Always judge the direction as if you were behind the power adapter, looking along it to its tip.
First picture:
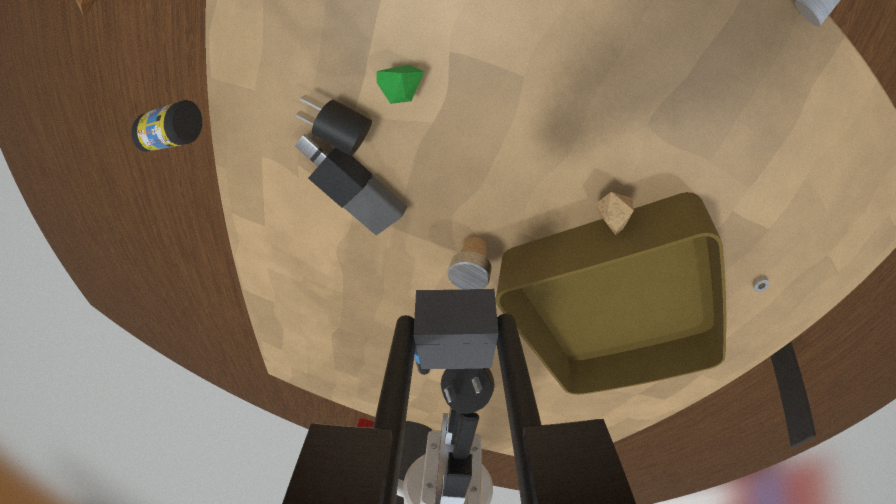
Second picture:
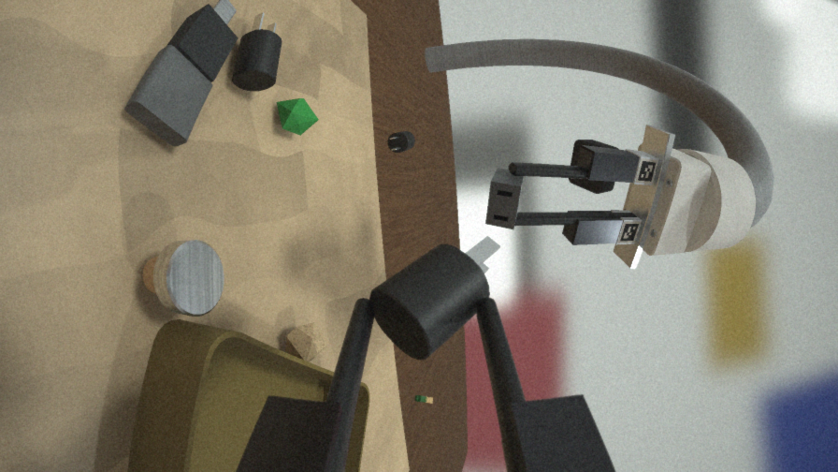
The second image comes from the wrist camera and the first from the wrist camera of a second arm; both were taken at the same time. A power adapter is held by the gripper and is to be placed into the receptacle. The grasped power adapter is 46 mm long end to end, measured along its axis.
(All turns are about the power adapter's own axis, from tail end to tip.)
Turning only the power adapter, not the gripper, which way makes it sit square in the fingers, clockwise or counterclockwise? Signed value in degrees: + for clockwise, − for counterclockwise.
-15
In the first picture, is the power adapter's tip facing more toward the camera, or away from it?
toward
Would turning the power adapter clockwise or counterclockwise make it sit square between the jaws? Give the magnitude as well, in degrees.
15 deg counterclockwise
